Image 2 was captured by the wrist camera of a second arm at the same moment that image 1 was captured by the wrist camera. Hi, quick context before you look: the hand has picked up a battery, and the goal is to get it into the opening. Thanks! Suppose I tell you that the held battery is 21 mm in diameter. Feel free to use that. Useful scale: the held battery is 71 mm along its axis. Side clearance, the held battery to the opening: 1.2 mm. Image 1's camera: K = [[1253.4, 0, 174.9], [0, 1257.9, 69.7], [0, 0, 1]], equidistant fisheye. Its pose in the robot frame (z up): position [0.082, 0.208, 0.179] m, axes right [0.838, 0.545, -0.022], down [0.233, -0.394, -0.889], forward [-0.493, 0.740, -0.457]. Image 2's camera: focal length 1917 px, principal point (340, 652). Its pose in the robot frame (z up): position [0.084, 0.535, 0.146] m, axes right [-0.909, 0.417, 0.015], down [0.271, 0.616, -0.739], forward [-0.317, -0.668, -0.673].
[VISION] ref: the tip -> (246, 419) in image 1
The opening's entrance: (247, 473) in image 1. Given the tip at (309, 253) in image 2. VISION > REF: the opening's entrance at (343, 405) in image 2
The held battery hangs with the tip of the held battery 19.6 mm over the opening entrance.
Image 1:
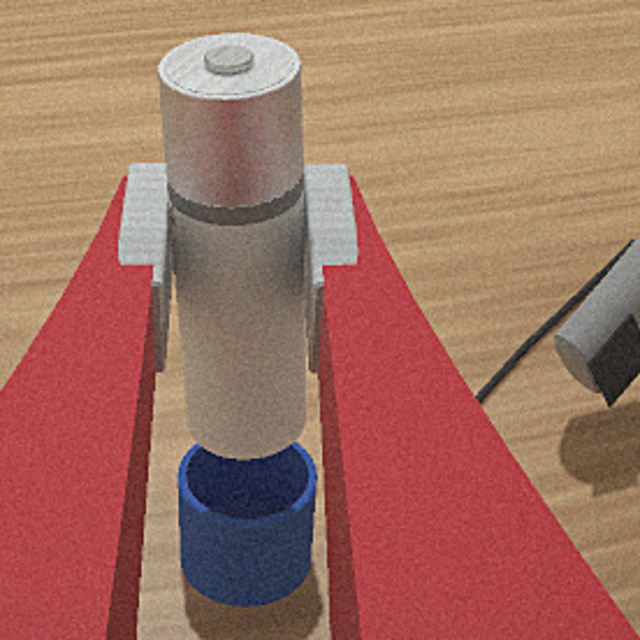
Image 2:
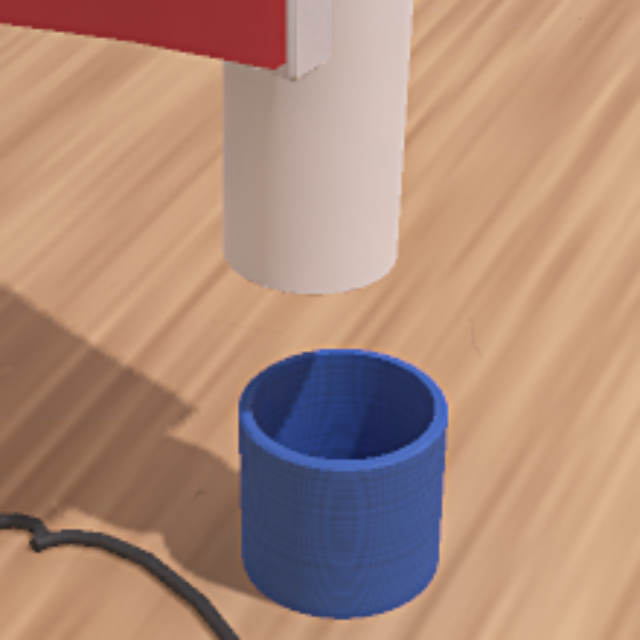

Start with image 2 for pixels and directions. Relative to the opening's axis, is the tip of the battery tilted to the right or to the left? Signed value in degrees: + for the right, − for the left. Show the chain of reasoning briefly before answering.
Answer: Tip at (309, 253)
20 mm back along its center line: (314, 95)
If it were straight, that would be at (310, 98)
The difference has a component of 4.3 px to the right
At about 8.8 px/mm, that's 4.3 / 8.8 = 0.5 mm
Its top leans asin(0.5 / 20) = 1° that way, so its tip points to the left
So: -1
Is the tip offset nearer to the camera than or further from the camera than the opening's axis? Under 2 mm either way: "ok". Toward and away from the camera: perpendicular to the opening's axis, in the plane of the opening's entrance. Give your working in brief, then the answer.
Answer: Image 2: tip at (309, 253), opening at (343, 405)
Image 1: tip at (246, 419), opening at (247, 473)
Let g be the gap along the axis, d the offset away from image 2's camera, and s the offset to the right in image 2
s ≈ -4.3 mm
In image 2 it looks 18.1 mm out along the axis: 0.82 g + 0.57 d + 0.01 s = 18.1
In image 1 it looks 9.7 mm out along the axis: 0.7 g - 0.42 d + 0.58 s = 9.7
Solving: g = 19.6 mm, d = 3.6 mm
So: further
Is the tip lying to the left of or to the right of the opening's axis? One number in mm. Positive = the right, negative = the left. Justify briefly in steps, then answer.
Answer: Tip at (309, 253), opening at (343, 405)
Gap along the axis ≈ 19.6 mm
Pushed straight in, it lands at (309, 388)
Its miss has a component of 34.2 px to the left
Scale that way ≈ 7.89 px/mm
Offset = 34.2 / 7.89 = 4.3 mm
So: -4.3
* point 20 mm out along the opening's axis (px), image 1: (249, 396)
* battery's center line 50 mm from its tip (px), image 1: (235, 179)
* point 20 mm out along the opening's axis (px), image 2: (345, 266)
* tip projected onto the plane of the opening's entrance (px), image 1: (245, 495)
